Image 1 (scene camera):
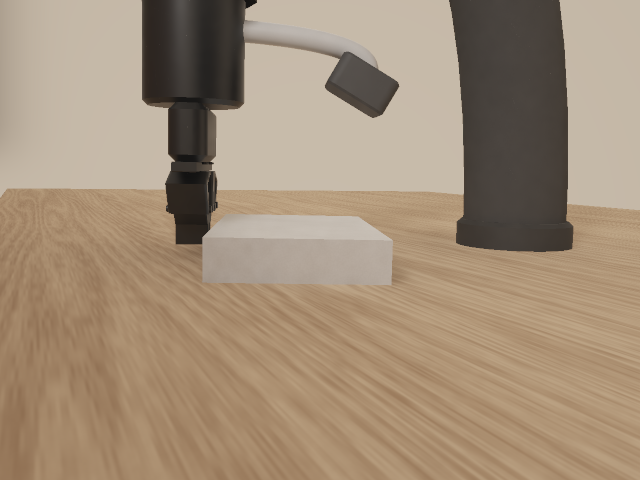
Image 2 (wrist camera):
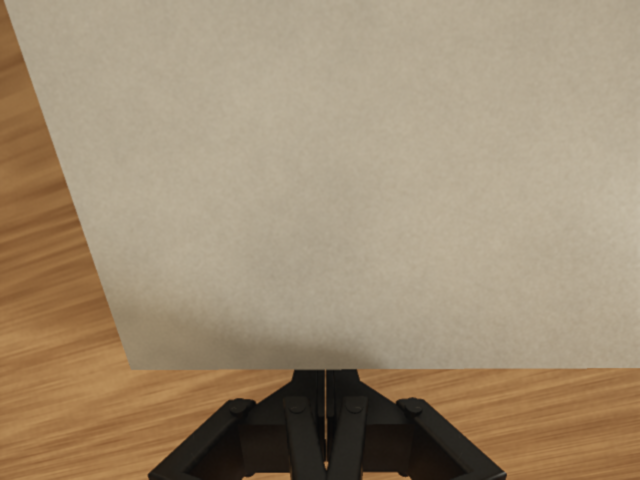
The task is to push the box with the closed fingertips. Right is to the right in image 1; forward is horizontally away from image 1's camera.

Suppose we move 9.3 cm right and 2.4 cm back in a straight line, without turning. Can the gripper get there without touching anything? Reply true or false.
false
